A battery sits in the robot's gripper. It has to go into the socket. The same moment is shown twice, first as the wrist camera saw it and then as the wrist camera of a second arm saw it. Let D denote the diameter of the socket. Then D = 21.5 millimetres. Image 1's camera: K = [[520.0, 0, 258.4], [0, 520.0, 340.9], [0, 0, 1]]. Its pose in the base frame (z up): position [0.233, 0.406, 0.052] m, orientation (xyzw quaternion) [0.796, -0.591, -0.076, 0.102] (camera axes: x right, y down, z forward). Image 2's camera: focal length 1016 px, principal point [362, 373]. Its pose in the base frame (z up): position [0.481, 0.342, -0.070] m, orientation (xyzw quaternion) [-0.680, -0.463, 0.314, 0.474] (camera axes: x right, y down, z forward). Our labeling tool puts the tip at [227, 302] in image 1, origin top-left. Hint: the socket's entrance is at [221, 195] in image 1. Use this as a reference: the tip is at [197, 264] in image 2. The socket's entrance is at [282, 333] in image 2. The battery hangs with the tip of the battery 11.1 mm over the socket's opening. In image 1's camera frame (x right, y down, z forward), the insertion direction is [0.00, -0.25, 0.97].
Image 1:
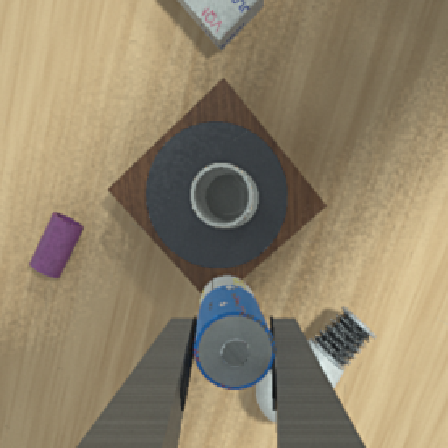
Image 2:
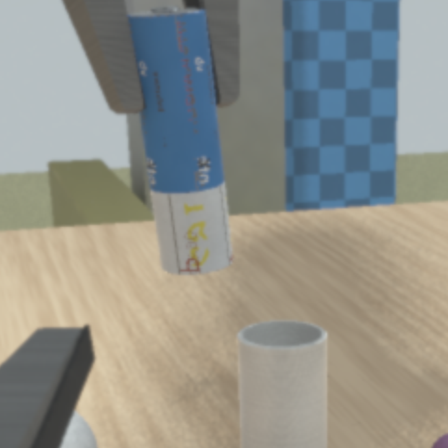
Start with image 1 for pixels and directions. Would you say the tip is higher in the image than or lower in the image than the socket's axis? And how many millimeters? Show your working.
Tip at [227, 302], socket at [221, 195]
Gap along the axis ≈ 11.1 mm
Pushed straight in, it lands at [228, 297]
Its miss has a component of 102.0 px down in the image
Scale that way ≈ 2.55 px/mm
Offset = 102.0 / 2.55 = 40.0 mm
Answer: 40.0 mm lower

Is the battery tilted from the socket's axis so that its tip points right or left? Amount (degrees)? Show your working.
Tip at [227, 302]
50 mm back along its center line: [232, 333]
If it were straight, that would be at [217, 333]
The difference has a component of 14.9 px right
At about 3.41 px/mm, that's 14.9 / 3.41 = 4.4 mm
Its rear end leans asin(4.4 / 50) = 5° that way, so its tip points left
Answer: 5 deg left
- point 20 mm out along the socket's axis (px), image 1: [217, 194]
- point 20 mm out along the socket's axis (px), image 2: [281, 261]
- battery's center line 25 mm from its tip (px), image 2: [186, 180]
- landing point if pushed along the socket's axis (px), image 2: [199, 300]

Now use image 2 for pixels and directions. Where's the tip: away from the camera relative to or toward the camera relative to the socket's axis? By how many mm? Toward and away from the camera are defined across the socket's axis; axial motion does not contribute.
32.8 mm away

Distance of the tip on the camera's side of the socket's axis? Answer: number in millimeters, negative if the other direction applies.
-32.8
